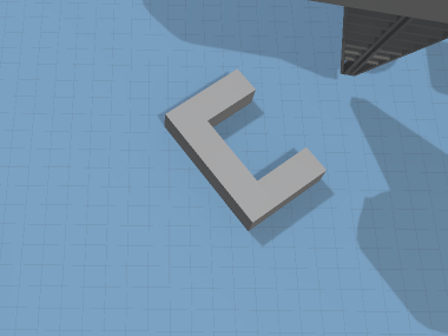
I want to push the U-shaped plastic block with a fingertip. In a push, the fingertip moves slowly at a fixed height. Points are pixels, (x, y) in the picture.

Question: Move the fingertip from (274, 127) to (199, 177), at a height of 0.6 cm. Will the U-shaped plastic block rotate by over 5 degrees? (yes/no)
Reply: no
